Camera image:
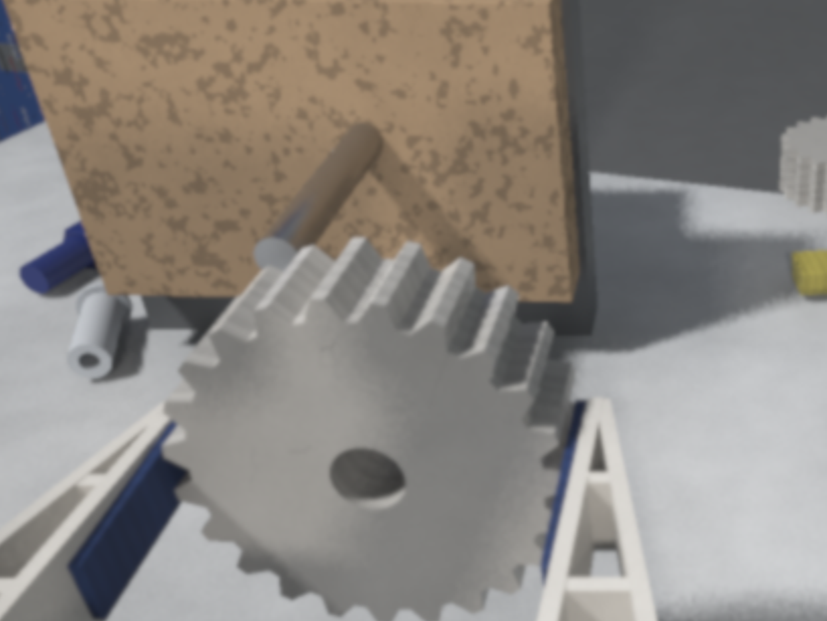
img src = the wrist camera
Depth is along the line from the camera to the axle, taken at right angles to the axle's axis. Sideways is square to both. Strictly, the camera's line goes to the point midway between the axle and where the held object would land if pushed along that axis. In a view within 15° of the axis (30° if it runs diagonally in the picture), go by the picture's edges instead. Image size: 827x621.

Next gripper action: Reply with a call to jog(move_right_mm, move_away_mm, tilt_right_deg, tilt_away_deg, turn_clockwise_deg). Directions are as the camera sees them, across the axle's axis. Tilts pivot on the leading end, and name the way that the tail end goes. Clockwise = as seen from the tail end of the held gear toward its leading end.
jog(-29.3, 26.9, 1, 1, 0)

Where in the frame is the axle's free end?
x=277, y=258

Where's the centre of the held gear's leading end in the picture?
x=401, y=406

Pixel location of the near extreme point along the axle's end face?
x=285, y=241

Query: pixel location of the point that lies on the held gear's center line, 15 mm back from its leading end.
x=374, y=465

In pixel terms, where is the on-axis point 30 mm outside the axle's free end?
x=218, y=336

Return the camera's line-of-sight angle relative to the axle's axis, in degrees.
34.1°

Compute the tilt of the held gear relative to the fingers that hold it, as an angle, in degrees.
1.5°

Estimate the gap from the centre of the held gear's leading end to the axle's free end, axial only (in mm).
57.8 mm

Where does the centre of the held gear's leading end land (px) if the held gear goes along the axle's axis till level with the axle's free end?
x=475, y=238

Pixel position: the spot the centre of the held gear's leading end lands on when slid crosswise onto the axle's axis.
x=149, y=429

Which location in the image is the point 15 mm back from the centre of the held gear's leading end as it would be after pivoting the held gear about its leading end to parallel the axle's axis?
x=375, y=467
